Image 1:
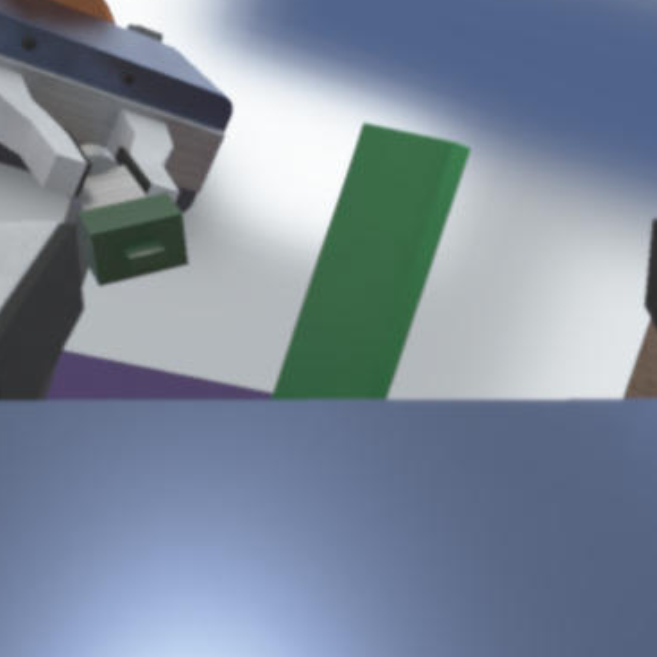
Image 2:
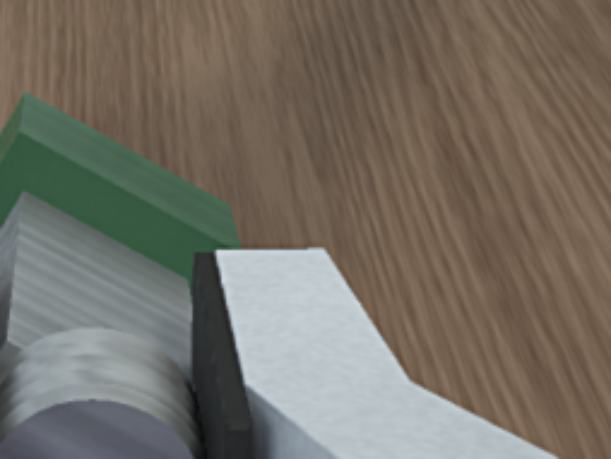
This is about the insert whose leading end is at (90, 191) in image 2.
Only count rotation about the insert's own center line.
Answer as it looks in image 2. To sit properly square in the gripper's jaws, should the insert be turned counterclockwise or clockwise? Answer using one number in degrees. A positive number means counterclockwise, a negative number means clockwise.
+30
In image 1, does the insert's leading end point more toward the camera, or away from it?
Toward
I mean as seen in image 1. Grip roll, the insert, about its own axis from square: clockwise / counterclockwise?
Counterclockwise
